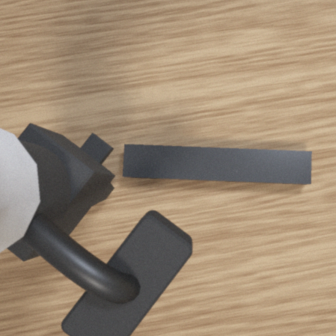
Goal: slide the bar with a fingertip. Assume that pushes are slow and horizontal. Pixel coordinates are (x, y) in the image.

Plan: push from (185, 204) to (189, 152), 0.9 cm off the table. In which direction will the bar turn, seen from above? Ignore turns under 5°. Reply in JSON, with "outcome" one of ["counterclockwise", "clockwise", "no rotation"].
{"outcome": "clockwise"}
